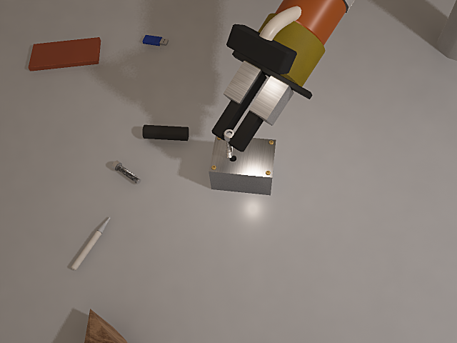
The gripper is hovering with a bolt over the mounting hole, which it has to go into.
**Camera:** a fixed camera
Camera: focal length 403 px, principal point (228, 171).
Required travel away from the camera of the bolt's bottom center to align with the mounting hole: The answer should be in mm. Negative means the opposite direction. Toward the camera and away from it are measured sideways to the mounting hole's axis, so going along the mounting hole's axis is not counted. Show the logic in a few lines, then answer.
Bottom at (229, 155), mounting hole at (232, 158)
Gap along the axis ≈ 3.3 mm
Pushed straight in, it lands at (229, 157)
Its miss has a component of 1.5 px further from the camera
Scale that way ≈ 0.68 px/mm
Offset = 1.5 / 0.68 = 2.2 mm
Final answer: -2.2
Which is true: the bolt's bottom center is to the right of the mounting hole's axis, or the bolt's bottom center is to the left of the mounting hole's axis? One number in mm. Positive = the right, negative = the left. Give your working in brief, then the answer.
Bottom at (229, 155), mounting hole at (232, 158)
Gap along the axis ≈ 3.3 mm
Pushed straight in, it lands at (229, 157)
Its miss has a component of 3.5 px to the left
Scale that way ≈ 0.82 px/mm
Offset = 3.5 / 0.82 = 4.3 mm
Final answer: -4.3
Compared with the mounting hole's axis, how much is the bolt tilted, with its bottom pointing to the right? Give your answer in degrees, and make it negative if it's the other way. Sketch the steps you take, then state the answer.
Bottom at (229, 155)
30 mm back along its center line: (229, 141)
If it were straight, that would be at (228, 140)
The difference has a component of 1.1 px to the right
At about 0.87 px/mm, that's 1.1 / 0.87 = 1.3 mm
Its upper end leans asin(1.3 / 30) = 2° that way, so its bottom points to the left
Final answer: -2
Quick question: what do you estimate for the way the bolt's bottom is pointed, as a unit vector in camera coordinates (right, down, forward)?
[0.00, 0.52, 0.86]
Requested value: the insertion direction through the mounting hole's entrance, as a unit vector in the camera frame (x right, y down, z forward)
[0.04, 0.53, 0.84]
